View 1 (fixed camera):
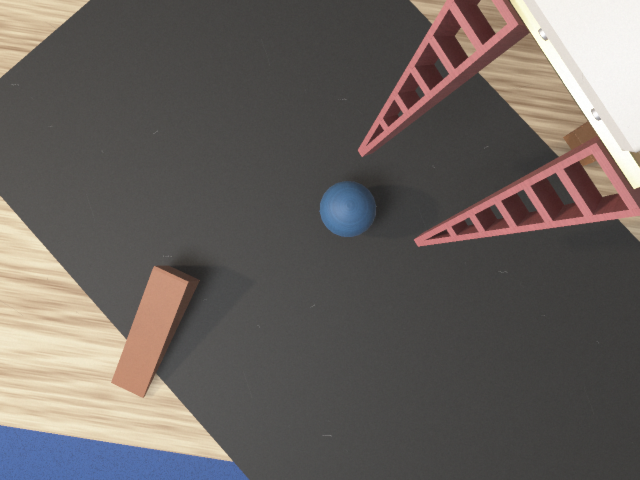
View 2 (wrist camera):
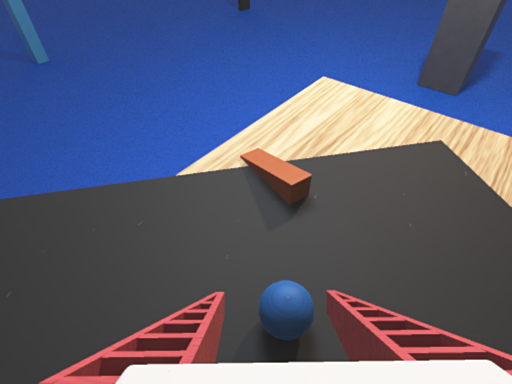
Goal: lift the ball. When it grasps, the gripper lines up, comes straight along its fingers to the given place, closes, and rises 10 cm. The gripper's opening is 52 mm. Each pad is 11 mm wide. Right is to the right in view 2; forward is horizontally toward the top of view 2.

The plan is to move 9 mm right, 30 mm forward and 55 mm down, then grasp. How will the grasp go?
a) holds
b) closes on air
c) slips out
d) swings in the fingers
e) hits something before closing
a

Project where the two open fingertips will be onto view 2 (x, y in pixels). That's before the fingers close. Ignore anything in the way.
[246, 299] and [321, 298]

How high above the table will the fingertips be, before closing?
12 mm

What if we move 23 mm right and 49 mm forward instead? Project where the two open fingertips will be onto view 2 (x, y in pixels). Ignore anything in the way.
[268, 226] and [351, 225]

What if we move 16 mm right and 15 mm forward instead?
[255, 276] and [351, 275]

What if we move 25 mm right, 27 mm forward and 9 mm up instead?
[272, 247] and [366, 246]

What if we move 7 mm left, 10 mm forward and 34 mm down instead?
[218, 312] and [304, 311]

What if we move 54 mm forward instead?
[230, 221] and [312, 220]

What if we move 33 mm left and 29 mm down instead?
[171, 326] and [261, 325]

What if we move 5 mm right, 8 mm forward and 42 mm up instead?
[229, 239] and [348, 238]
